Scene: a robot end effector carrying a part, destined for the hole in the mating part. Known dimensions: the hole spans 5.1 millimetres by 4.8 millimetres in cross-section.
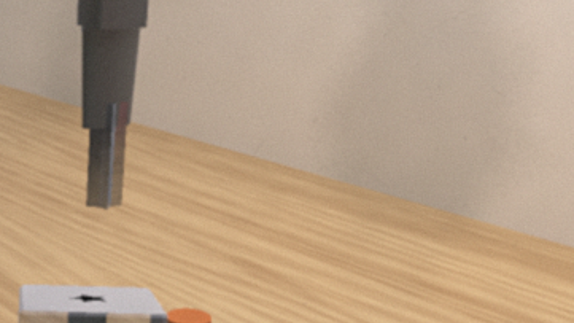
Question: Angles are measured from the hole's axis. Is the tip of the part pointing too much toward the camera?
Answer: No
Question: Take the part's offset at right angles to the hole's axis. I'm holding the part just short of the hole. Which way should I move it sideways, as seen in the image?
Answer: Left.
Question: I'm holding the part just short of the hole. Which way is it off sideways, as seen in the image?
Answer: Right.
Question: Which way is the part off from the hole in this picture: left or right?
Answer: right
